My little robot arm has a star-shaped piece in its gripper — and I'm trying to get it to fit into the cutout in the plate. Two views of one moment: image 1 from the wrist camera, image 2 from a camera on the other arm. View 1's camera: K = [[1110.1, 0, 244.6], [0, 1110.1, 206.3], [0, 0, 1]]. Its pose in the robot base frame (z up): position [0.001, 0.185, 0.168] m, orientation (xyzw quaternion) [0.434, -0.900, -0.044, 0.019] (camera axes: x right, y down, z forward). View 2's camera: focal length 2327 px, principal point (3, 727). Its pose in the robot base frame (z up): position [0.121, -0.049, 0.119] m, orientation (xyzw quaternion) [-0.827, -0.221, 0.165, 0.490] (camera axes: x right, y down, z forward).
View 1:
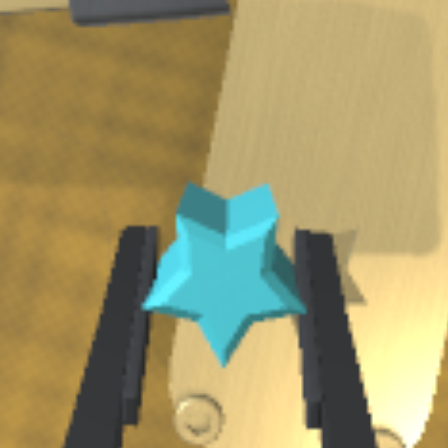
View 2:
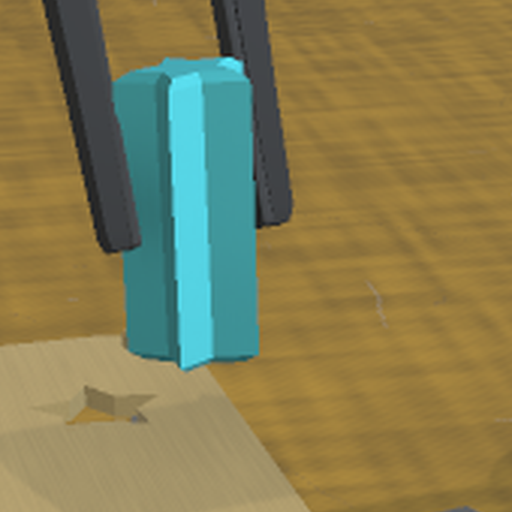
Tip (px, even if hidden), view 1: (226, 235)
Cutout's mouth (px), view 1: (310, 273)
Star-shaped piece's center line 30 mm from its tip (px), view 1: (225, 276)
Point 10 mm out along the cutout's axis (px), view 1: (314, 285)
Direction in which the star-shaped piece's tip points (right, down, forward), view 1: [-0.01, -0.12, 0.99]
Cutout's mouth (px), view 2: (97, 408)
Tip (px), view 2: (198, 355)
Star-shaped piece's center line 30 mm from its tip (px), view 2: (188, 114)
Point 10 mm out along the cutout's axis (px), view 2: (94, 333)
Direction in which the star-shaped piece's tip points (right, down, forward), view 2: [0.08, 0.89, 0.45]
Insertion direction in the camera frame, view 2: [0.06, 0.88, 0.47]
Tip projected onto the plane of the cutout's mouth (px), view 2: (199, 408)
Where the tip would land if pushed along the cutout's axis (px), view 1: (227, 228)
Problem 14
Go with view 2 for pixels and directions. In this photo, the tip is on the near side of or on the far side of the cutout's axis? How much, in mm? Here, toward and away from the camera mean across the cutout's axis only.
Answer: Near side, 1.4 mm
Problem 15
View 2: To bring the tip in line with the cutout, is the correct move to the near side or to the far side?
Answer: Far side
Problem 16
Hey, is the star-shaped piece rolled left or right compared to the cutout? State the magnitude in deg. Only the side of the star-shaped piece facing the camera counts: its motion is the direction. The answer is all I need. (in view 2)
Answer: Right, 9°
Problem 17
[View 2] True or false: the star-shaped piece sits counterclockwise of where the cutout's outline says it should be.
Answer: True.
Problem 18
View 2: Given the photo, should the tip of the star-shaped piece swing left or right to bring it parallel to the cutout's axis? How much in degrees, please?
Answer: Left, 1°
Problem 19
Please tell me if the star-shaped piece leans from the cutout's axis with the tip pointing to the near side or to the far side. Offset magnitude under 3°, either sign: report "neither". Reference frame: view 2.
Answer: neither
